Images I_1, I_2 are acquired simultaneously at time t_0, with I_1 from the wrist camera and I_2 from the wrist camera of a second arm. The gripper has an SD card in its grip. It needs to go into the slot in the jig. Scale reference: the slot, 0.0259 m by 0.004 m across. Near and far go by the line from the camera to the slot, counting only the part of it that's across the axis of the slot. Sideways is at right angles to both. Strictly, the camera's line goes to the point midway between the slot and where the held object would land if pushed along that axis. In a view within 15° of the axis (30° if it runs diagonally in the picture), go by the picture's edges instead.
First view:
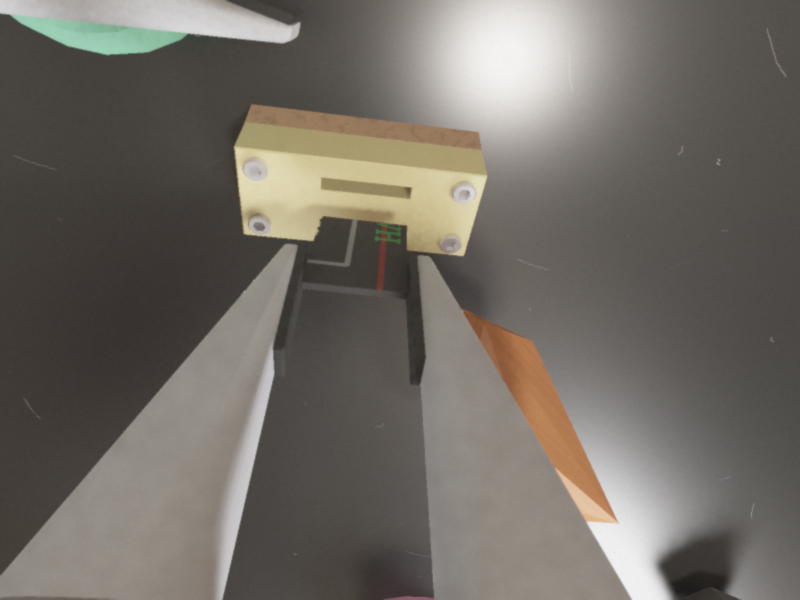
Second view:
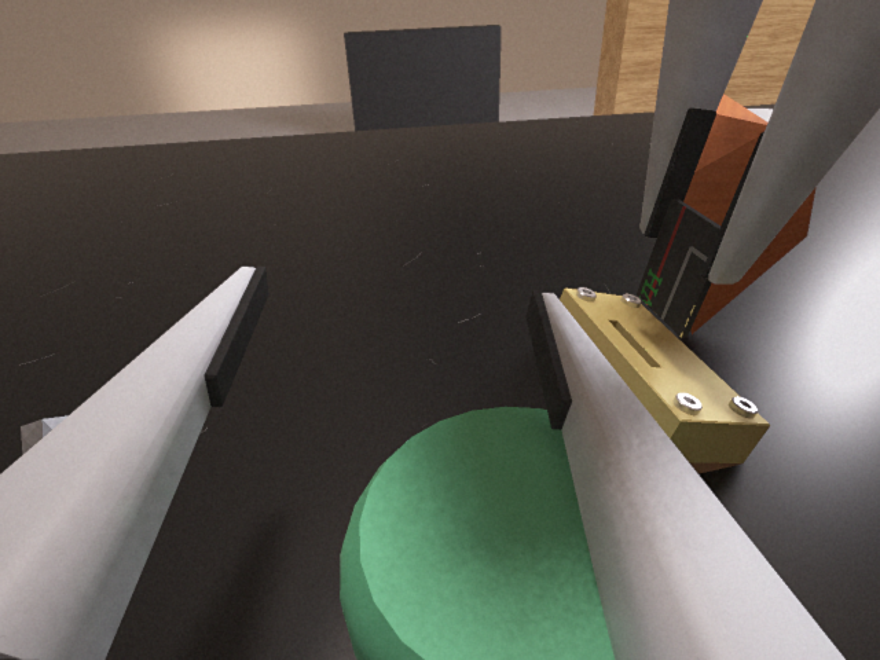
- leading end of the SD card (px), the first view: (363, 223)
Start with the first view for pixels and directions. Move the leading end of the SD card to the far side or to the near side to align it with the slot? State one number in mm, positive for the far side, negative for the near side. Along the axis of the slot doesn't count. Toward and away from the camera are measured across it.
-5
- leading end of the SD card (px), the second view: (660, 315)
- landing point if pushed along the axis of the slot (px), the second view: (645, 342)
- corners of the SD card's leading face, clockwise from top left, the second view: (636, 294), (641, 294), (686, 338), (680, 338)
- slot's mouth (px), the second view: (633, 342)
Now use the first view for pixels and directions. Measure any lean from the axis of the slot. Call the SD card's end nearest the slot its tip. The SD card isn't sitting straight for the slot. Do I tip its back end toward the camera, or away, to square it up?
Away
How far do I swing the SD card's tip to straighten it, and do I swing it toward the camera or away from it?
9°, toward the camera
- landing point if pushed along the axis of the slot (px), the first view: (365, 202)
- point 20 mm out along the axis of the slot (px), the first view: (362, 232)
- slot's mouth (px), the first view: (366, 188)
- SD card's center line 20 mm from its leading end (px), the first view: (358, 262)
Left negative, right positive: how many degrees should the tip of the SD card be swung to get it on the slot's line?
-2°
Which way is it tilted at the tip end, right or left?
right
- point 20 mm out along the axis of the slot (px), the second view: (663, 284)
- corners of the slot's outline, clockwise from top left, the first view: (320, 177), (412, 187), (409, 199), (320, 189)
